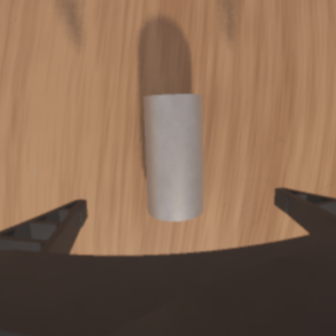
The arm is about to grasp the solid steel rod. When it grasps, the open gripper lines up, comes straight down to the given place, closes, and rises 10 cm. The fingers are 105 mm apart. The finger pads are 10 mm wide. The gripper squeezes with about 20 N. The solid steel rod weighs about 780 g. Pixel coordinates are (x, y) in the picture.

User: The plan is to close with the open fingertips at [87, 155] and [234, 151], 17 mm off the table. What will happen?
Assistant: It's held firmly, and lifts cleanly.
